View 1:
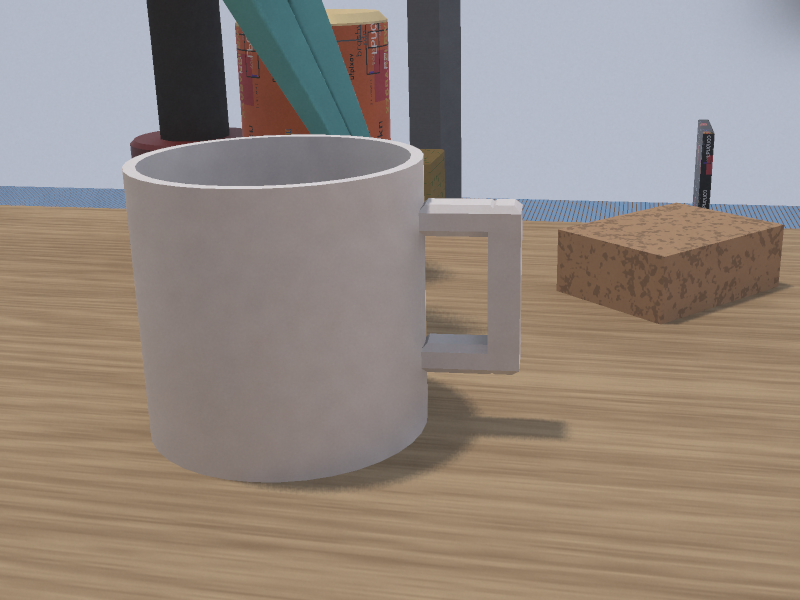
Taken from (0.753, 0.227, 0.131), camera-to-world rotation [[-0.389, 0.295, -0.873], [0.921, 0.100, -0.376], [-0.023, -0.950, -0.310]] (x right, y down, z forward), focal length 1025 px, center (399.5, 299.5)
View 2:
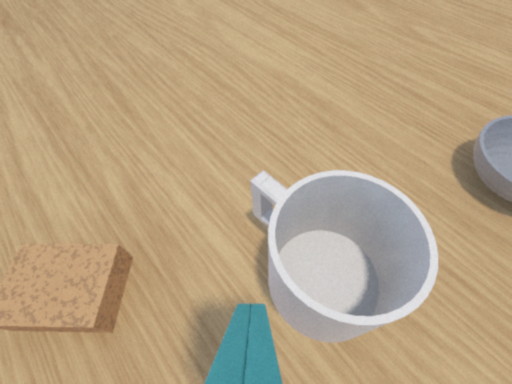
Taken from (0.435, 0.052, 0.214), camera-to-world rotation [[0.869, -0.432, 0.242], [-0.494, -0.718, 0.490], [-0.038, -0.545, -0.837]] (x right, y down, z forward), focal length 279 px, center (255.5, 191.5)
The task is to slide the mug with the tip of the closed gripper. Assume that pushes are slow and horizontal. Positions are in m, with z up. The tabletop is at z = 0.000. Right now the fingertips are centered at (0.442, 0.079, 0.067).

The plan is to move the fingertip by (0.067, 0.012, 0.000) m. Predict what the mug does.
It slides along with almost no turn.

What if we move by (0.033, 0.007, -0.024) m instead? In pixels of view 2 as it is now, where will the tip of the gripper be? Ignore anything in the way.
(296, 277)

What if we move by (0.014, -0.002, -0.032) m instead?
(276, 310)

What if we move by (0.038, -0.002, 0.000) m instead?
(316, 273)

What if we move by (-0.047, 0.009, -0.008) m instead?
(160, 345)

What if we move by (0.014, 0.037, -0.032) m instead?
(245, 256)

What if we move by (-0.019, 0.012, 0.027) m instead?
(194, 295)

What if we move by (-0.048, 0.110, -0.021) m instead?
(119, 207)
